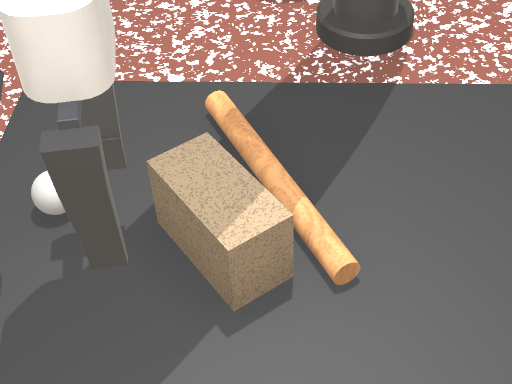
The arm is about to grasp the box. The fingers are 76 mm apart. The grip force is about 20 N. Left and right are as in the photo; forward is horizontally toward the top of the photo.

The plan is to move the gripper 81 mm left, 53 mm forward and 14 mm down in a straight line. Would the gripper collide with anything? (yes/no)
no
